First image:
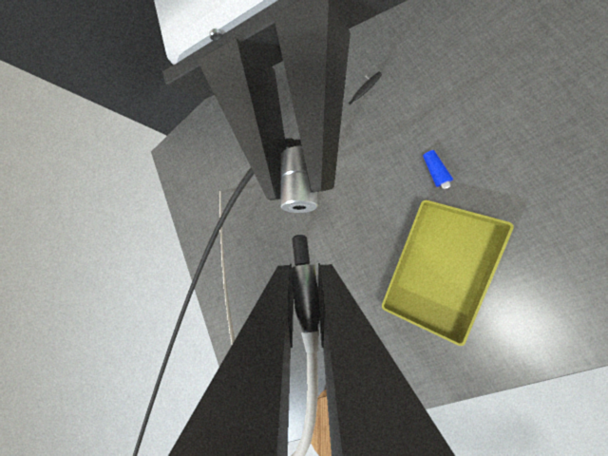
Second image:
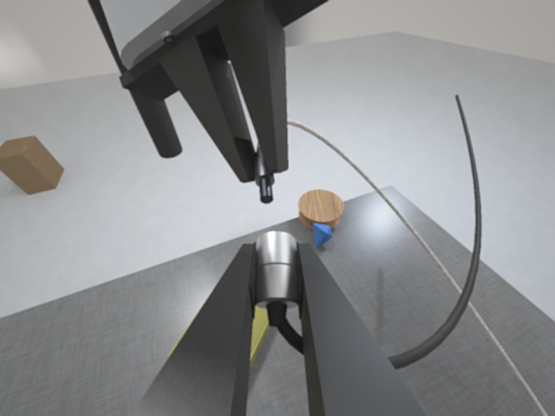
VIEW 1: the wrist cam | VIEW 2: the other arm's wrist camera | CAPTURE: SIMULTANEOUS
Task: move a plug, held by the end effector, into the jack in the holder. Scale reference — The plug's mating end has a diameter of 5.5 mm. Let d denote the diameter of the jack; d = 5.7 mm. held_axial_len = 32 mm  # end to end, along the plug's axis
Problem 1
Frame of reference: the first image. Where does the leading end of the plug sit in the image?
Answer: (299, 235)

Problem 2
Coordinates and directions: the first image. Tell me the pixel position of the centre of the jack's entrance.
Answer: (299, 207)

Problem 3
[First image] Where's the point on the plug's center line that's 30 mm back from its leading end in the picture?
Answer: (309, 324)

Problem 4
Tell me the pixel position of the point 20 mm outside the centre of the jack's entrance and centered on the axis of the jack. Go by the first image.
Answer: (300, 256)

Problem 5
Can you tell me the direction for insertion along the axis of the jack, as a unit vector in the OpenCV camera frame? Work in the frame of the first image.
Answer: [-0.02, -0.97, 0.24]

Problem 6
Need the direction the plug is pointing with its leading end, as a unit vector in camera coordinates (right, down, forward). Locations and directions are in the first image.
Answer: [-0.11, -0.96, 0.25]

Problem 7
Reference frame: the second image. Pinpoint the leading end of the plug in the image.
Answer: (266, 201)

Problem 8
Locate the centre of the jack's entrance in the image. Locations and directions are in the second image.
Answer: (276, 240)

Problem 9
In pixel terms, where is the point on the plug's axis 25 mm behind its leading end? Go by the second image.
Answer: (263, 160)

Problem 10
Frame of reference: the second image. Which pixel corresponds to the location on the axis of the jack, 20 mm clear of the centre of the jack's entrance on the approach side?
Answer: (275, 200)

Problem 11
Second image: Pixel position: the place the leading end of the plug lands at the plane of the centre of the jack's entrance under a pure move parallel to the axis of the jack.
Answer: (266, 230)

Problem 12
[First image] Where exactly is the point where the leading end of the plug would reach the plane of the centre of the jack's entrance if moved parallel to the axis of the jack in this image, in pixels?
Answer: (298, 200)

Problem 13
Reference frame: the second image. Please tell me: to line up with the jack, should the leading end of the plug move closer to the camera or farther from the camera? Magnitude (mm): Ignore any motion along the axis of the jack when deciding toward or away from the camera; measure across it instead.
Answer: farther, 8 mm

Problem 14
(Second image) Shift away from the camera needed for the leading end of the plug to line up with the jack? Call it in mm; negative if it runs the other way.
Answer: 8

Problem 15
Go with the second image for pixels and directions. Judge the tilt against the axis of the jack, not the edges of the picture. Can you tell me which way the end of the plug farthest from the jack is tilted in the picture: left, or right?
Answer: Left

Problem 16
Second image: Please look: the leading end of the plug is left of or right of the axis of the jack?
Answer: left

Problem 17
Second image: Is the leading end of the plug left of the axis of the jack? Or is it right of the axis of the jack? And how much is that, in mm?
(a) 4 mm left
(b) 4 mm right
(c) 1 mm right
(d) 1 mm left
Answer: a
